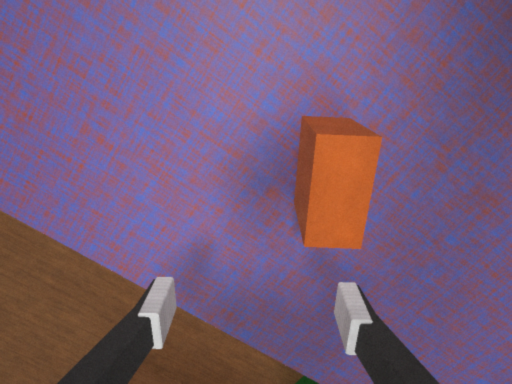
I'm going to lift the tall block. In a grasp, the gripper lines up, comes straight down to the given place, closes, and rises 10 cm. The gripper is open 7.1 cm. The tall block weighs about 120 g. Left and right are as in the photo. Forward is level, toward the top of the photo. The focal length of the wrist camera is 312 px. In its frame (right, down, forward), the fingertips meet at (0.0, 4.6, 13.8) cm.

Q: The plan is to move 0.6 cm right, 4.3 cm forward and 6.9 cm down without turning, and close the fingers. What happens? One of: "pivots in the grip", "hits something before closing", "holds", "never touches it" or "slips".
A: hits something before closing
